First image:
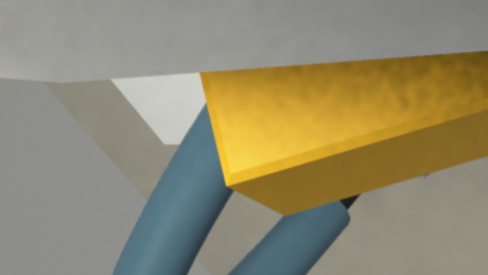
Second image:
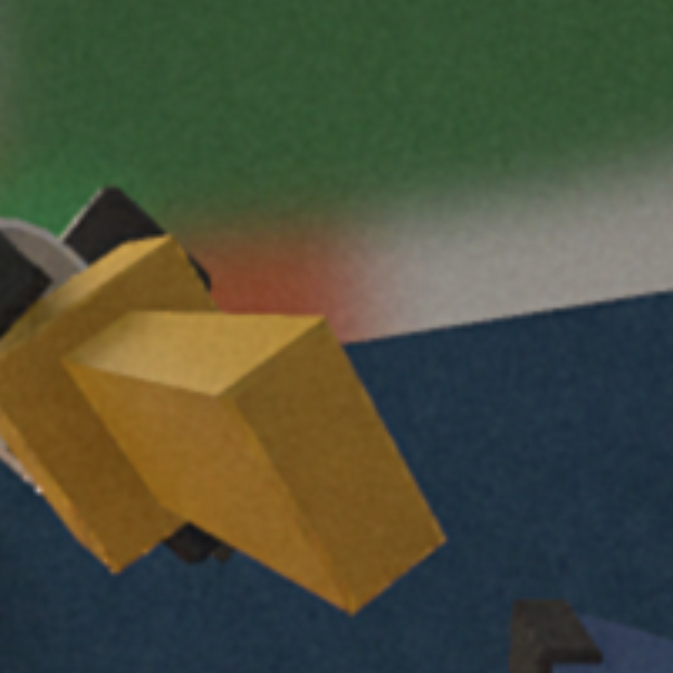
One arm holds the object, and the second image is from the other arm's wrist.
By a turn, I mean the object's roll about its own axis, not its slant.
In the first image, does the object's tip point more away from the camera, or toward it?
away

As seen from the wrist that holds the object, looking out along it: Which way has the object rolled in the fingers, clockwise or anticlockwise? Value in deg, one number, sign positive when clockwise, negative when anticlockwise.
-12

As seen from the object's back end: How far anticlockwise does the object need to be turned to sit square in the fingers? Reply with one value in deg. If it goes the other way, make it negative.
-12

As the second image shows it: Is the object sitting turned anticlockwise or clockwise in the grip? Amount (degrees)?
clockwise, 12°

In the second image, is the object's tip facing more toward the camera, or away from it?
toward
